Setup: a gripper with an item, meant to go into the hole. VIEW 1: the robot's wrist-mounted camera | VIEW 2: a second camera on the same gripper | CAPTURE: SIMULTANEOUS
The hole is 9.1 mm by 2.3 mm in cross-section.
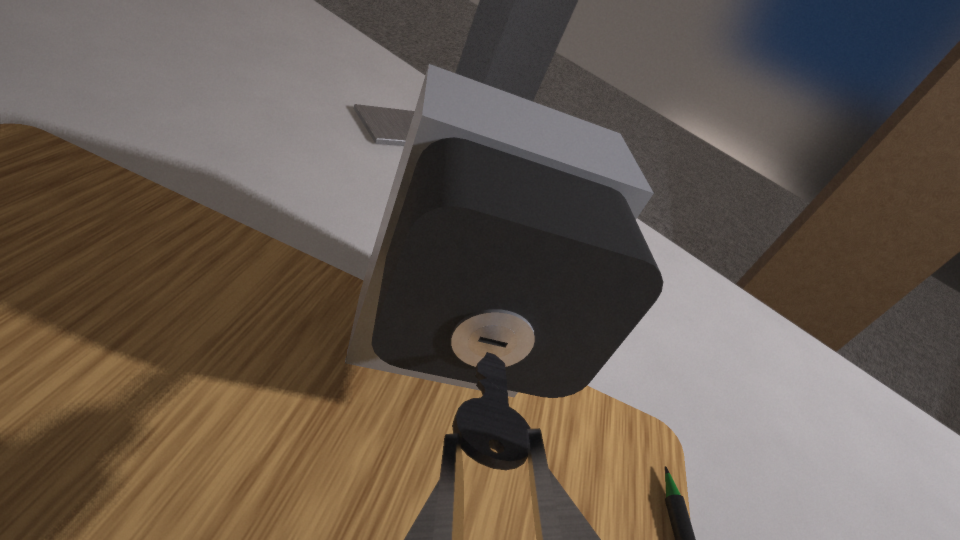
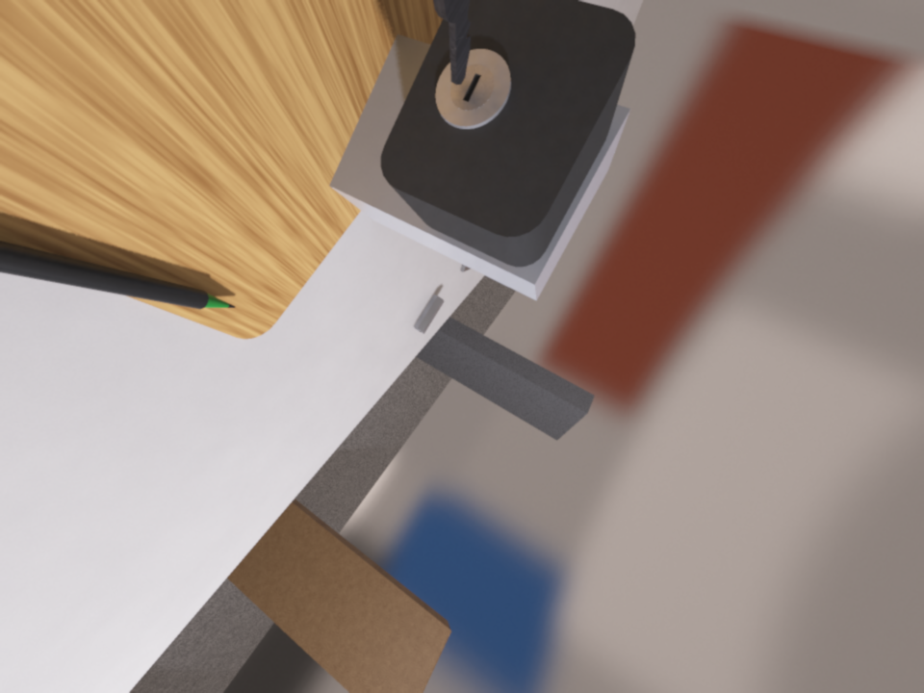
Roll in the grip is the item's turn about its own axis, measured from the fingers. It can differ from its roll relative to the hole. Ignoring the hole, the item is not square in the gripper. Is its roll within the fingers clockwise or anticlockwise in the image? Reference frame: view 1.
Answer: Clockwise

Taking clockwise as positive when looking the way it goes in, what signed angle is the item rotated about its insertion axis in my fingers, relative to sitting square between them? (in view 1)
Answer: 24°

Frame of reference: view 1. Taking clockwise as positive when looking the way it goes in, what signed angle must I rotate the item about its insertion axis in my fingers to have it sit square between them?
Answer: -24°

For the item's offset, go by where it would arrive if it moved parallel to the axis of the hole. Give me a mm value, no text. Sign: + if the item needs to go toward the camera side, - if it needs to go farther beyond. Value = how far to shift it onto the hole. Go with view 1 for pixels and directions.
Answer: 3.3

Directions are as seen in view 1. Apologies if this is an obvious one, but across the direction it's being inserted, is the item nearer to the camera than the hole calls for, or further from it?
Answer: further

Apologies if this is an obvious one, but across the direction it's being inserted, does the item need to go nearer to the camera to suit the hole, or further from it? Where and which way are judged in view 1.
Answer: nearer

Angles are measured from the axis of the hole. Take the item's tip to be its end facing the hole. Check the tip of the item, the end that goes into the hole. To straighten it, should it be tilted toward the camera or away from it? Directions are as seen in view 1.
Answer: Toward the camera

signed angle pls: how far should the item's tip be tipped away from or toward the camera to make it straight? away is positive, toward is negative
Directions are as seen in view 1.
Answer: -14°

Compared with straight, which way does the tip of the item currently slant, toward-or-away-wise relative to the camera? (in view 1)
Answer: Away from the camera

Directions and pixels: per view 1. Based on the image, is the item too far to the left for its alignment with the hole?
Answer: Yes

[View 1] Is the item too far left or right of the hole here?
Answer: left
